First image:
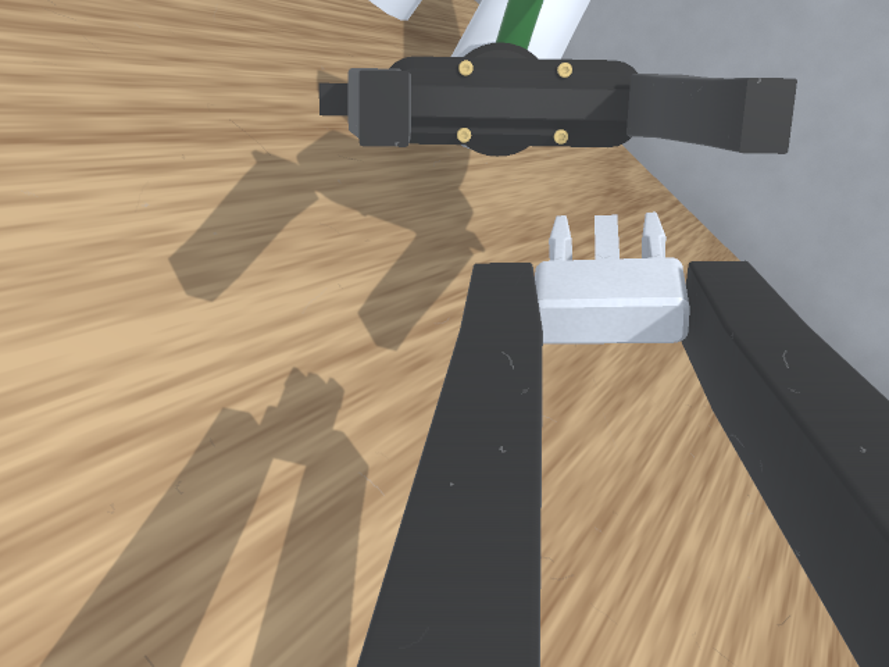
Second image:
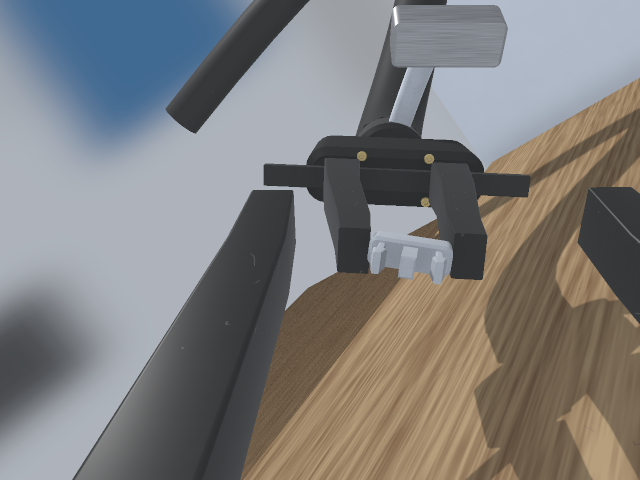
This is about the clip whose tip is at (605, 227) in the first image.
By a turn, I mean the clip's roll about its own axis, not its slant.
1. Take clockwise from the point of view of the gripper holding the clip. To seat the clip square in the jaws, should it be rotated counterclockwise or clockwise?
clockwise
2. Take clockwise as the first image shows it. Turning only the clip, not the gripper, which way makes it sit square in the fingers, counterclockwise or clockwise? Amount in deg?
clockwise, 5°
